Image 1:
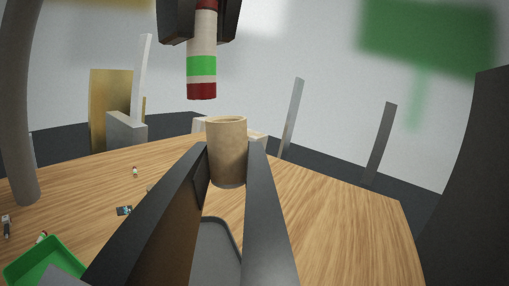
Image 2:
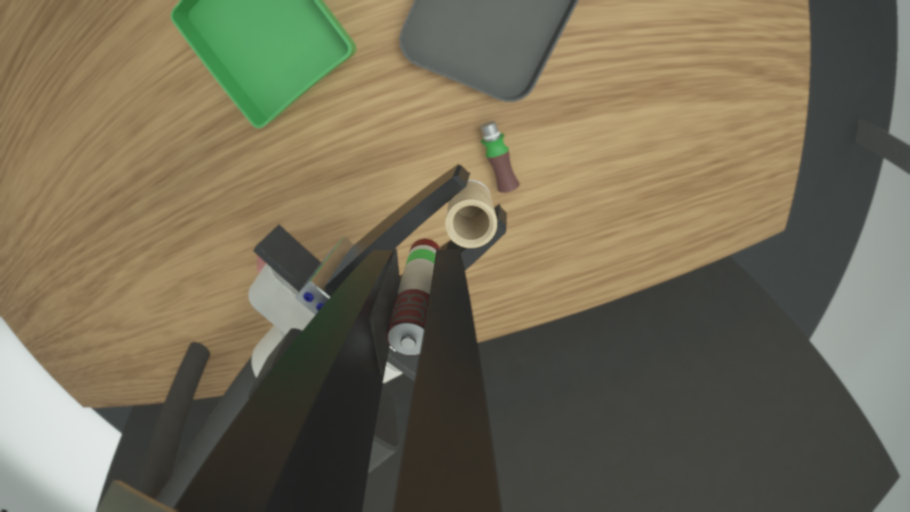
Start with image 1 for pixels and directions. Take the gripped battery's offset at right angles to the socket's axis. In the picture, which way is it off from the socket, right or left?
left

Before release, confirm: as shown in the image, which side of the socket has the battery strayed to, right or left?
Left

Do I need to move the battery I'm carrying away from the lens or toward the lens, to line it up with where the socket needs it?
I need to move it away from the lens.

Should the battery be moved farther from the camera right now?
Yes

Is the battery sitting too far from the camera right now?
No
